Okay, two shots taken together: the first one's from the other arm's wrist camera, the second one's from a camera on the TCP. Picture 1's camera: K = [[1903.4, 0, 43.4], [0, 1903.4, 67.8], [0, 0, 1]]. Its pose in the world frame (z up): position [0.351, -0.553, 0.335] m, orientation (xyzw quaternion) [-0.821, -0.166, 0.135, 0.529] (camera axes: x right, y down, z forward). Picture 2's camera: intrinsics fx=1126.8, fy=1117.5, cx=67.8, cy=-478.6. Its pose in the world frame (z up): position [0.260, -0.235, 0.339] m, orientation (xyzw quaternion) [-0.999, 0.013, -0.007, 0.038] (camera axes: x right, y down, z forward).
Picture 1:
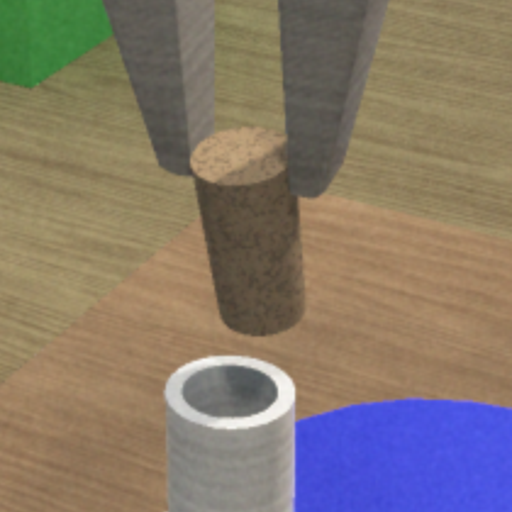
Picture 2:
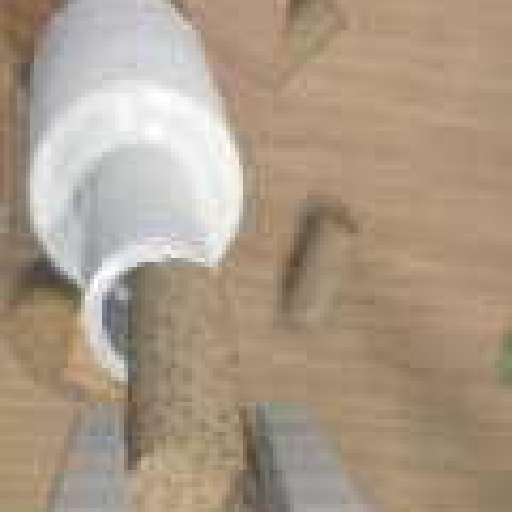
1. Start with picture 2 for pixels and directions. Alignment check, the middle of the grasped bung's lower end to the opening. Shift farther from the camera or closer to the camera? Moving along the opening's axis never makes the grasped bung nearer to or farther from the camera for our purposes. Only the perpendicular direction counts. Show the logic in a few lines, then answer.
Picture 2: tip at (178, 304), opening at (153, 315)
Picture 1: tip at (262, 308), opening at (229, 391)
Let g be the gap along the axis, d the offset away from picture 2's camera, and s the offset to the right in picture 2
s ≈ 3.5 mm
In picture 2 it looks -0.7 mm out along the axis: 0.52 g + 0.85 d - 0.02 s = -0.7
In picture 1 it looks 11.9 mm out along the axis: 0.83 g - 0.54 d - 0.12 s = 11.9
Solving: g = 10.3 mm, d = -7.0 mm
Answer: farther

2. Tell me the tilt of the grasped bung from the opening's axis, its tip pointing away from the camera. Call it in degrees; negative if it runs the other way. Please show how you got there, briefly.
Tip at (178, 304)
20 mm back along its center line: (188, 445)
If it were straight, that would be at (199, 417)
The difference has a component of 27.1 px farther from the camera
At about 9.6 px/mm, that's 27.1 / 9.6 = 2.8 mm
Its back end leans asin(2.8 / 20) = 8° that way, so its tip points closer to the camera
Answer: -8

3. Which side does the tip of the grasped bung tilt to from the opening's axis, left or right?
right

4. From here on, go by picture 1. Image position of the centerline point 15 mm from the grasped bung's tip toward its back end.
(251, 225)

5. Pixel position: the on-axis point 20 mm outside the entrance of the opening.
(229, 271)

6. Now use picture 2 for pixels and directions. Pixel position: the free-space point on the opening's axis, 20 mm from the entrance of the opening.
(168, 421)

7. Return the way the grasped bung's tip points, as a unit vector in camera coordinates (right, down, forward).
[0.05, -0.08, 1.00]

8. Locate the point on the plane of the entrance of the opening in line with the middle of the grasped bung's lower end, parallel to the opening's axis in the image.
(170, 258)

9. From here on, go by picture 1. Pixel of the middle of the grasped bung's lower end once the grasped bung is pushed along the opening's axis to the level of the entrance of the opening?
(262, 368)

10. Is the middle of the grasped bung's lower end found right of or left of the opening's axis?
right

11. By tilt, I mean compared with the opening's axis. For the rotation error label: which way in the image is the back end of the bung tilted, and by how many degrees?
Left, 6°

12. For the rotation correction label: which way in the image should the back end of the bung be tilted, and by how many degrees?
Right, 6°
